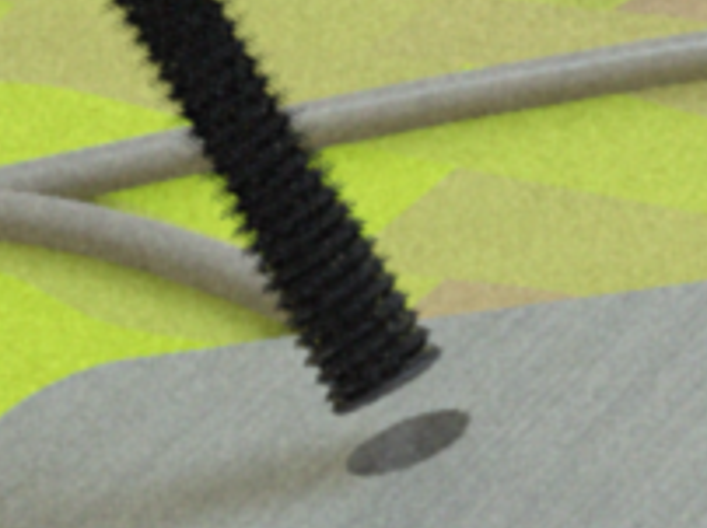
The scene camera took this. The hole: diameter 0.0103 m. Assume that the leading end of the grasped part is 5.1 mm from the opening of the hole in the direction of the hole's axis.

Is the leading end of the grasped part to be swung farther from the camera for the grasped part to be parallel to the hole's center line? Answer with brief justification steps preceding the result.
If it were straight, the grasped part would be seen about 71° from end-on
It's seen about 82° from end-on
Its rear end leans 82 - 71 = 11° farther from the camera, so its leading end points closer to the camera
Final answer: Yes
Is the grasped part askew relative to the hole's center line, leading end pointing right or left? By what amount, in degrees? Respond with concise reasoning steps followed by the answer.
Leading end at [389, 385]
30 mm back along its center line: [190, 38]
If it were straight, that would be at [236, 23]
The difference has a component of 49.0 px left
At about 13.66 px/mm, that's 49.0 / 13.66 = 3.6 mm
Its rear end leans asin(3.6 / 30) = 7° that way, so its leading end points right
Final answer: Right, 7 degrees
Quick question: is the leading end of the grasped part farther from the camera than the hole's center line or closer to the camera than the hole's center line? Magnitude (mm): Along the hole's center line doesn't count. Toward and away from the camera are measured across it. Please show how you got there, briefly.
Leading end at [389, 385], hole at [407, 442]
Gap along the axis ≈ 5.1 mm
Pushed straight in, it lands at [413, 443]
Its miss has a component of 3.2 px closer to the camera
Scale that way ≈ 4.47 px/mm
Offset = 3.2 / 4.47 = 0.7 mm
Final answer: Closer, 0.7 mm
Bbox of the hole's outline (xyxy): [345, 409, 470, 476]
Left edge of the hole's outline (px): [345, 468]
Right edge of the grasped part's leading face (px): [443, 353]
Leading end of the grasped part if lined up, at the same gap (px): [383, 384]
